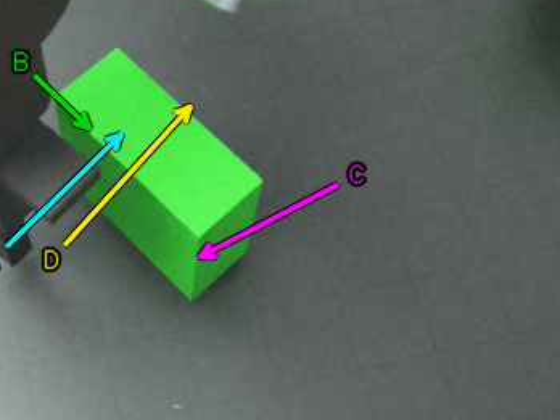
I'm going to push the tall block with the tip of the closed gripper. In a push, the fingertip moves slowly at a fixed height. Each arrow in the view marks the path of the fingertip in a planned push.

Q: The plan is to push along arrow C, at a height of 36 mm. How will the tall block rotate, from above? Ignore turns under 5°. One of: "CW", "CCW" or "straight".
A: CW
